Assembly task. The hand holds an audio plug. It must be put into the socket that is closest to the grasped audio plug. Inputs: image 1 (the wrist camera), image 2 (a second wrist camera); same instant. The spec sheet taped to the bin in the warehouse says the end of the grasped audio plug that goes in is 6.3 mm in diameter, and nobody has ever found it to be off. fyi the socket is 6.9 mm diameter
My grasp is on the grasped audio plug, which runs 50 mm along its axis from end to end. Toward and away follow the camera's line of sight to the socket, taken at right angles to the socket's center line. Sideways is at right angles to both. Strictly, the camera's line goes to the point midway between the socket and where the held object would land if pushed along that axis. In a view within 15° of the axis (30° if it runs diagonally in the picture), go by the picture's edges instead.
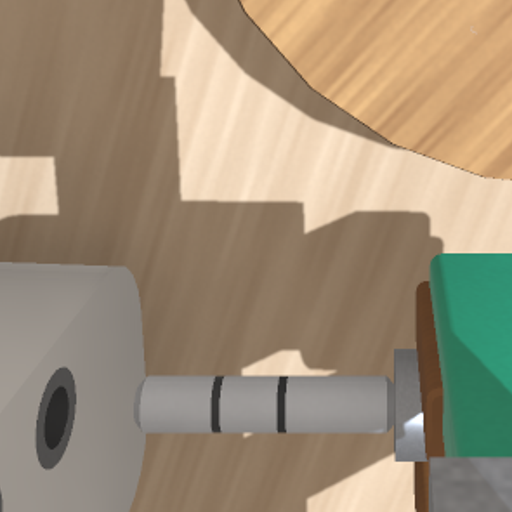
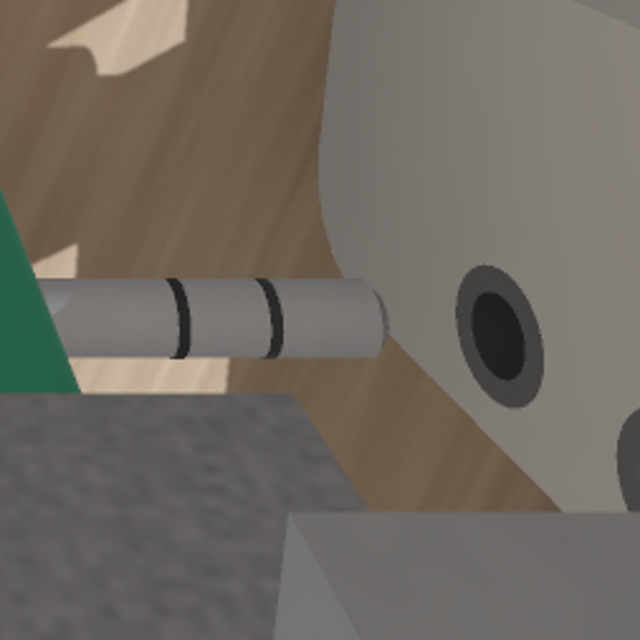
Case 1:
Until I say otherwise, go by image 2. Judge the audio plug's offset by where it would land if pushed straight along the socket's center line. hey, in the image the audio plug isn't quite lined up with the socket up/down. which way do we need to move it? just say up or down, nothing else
down
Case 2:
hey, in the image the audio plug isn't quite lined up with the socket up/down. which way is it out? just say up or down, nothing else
up
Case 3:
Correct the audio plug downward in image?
Yes
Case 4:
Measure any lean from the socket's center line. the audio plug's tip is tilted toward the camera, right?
yes
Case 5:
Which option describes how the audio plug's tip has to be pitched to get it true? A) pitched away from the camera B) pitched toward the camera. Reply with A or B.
A
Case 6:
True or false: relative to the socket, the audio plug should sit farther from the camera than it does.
False
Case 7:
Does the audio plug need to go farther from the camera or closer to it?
Closer to the camera, by 2.7 mm.
